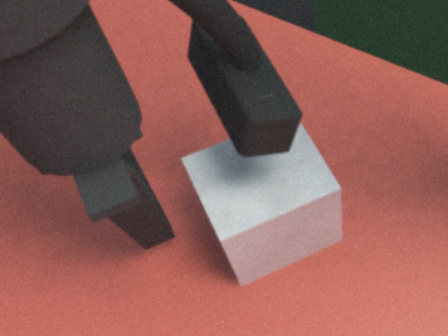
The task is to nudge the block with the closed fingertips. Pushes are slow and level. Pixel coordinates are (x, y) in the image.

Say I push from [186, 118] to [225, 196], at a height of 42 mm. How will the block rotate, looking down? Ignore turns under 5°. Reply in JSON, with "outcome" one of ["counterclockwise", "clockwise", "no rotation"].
{"outcome": "counterclockwise"}

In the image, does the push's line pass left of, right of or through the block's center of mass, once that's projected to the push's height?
Left of it

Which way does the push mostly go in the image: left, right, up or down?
down
